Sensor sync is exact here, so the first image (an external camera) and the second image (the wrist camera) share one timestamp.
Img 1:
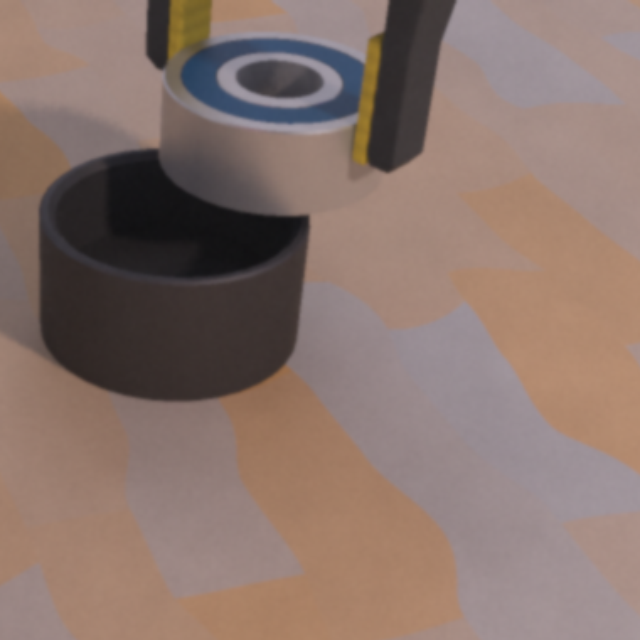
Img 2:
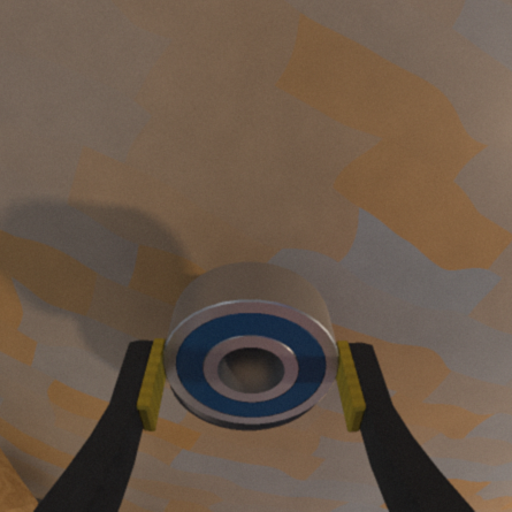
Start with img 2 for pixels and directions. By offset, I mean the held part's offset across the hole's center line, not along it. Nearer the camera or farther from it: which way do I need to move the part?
Farther from it.
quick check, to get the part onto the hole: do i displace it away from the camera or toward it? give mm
away from the camera, 20.0 mm
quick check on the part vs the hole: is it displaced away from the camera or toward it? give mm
toward the camera, 20.0 mm
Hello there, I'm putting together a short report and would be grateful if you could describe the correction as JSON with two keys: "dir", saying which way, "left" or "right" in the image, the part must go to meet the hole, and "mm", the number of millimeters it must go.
{"dir": "left", "mm": 0.8}
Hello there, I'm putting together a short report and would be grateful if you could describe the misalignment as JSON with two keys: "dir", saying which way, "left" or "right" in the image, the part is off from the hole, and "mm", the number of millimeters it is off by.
{"dir": "right", "mm": 0.8}
